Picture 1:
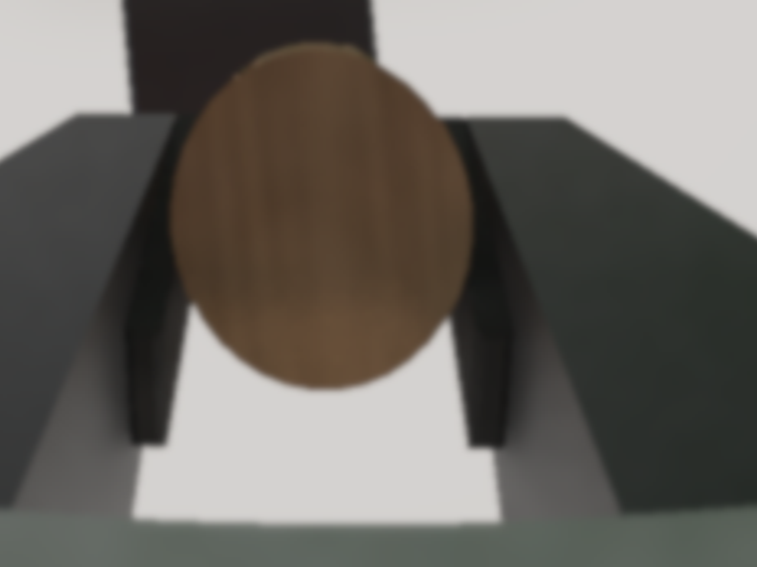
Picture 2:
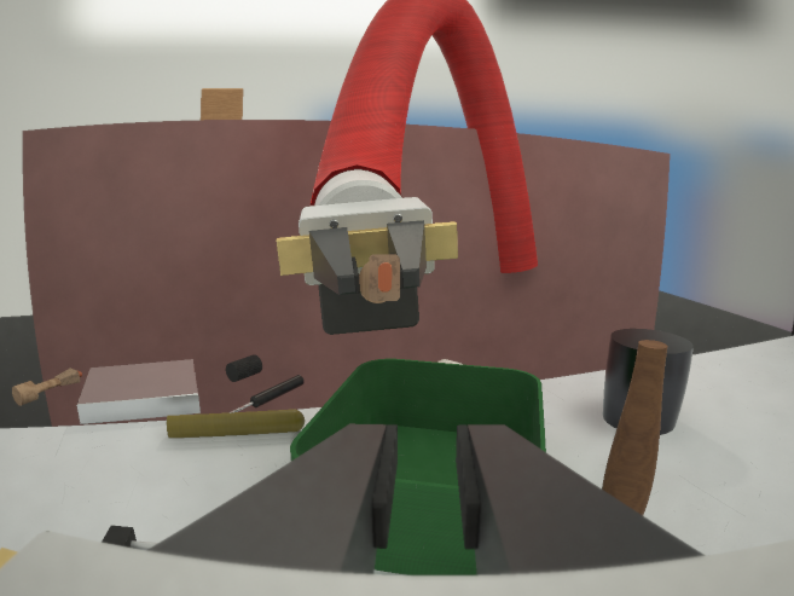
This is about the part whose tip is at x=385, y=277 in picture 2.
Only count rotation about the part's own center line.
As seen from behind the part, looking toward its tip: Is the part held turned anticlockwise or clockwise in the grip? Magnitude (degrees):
anticlockwise, 6 degrees
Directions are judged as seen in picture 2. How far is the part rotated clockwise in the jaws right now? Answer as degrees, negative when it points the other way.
6
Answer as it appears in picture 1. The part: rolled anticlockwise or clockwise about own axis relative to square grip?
anticlockwise
